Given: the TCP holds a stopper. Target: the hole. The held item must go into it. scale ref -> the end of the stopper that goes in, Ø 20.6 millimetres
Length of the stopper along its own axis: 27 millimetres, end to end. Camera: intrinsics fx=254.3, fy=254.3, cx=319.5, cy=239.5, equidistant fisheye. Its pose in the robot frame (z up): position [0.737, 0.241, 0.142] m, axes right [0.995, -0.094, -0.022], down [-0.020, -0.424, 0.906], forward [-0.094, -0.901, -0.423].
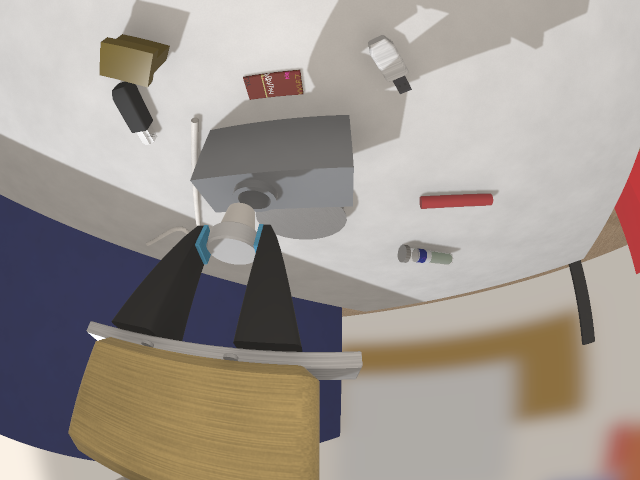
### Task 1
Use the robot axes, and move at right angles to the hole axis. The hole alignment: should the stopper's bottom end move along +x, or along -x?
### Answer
+x
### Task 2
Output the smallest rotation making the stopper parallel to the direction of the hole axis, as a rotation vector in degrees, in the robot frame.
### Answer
[8, -2, 0]
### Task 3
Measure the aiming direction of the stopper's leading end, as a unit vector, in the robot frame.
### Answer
[-0.03, -0.14, -0.99]
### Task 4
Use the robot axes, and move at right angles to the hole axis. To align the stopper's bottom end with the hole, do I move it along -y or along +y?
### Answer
-y
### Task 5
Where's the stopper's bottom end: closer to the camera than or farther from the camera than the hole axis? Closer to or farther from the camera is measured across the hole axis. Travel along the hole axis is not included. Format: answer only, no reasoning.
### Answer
closer
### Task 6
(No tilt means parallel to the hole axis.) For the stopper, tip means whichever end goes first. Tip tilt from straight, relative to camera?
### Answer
8° away from the camera.
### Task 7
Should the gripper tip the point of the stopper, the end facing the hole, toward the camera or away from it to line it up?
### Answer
Toward the camera
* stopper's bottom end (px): (241, 211)
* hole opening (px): (254, 200)
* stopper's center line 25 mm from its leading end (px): (233, 248)
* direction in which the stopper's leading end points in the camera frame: [0.00, -0.84, 0.55]
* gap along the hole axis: 14 mm
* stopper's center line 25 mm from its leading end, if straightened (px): (234, 251)
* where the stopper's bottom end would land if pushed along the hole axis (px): (245, 192)
